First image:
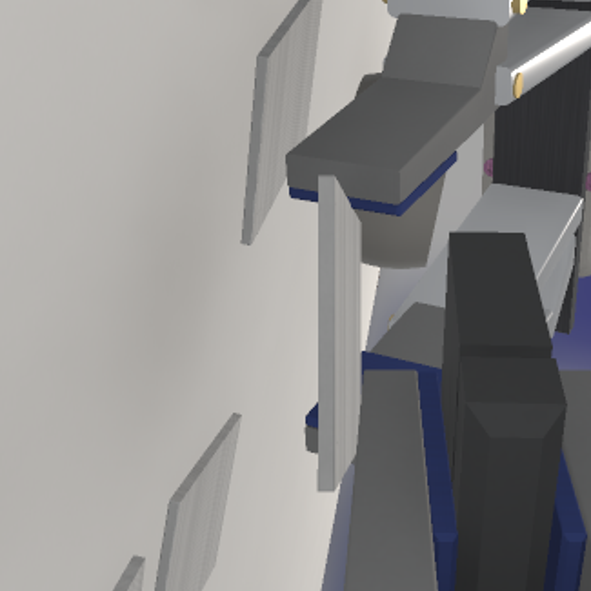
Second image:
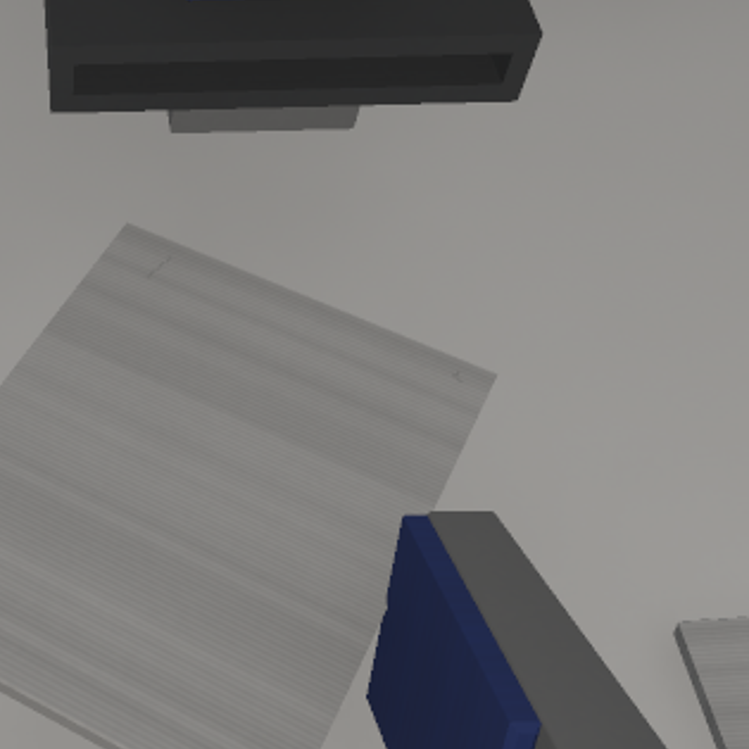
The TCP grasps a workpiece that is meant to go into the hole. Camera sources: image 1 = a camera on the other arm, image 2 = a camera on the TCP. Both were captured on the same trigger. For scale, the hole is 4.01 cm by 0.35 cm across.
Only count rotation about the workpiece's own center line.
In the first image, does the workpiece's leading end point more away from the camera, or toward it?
Toward
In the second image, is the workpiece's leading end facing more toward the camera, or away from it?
Away
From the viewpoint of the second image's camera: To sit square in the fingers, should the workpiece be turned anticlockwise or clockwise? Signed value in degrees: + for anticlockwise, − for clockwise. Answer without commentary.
0
